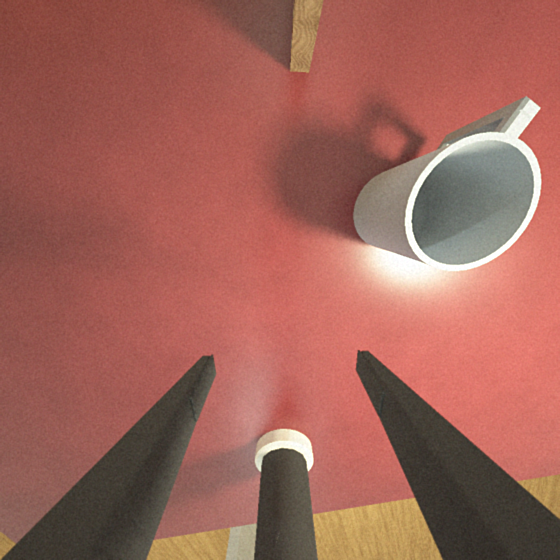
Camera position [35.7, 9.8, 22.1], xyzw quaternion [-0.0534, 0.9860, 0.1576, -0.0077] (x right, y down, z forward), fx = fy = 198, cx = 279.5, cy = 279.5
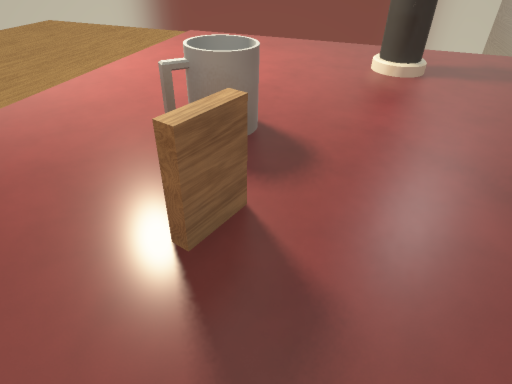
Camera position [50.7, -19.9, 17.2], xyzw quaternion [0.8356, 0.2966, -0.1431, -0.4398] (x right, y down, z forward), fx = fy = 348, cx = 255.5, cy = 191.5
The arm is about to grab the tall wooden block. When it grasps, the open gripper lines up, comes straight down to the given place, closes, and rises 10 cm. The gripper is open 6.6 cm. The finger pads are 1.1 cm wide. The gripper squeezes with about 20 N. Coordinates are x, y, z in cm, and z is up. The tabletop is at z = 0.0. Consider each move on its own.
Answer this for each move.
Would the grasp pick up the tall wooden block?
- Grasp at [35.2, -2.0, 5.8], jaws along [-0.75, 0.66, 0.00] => No
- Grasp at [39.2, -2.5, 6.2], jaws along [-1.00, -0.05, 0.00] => No
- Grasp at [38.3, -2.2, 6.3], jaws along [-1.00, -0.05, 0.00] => No
